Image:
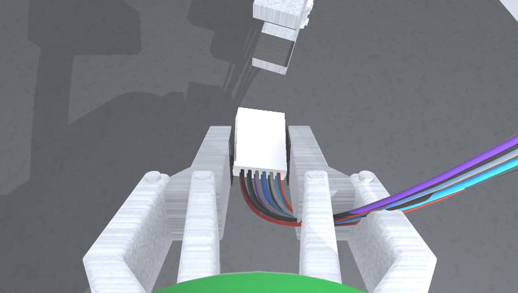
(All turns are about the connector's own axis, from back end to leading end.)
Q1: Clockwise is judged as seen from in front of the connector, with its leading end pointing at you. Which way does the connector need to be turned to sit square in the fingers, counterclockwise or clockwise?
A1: clockwise
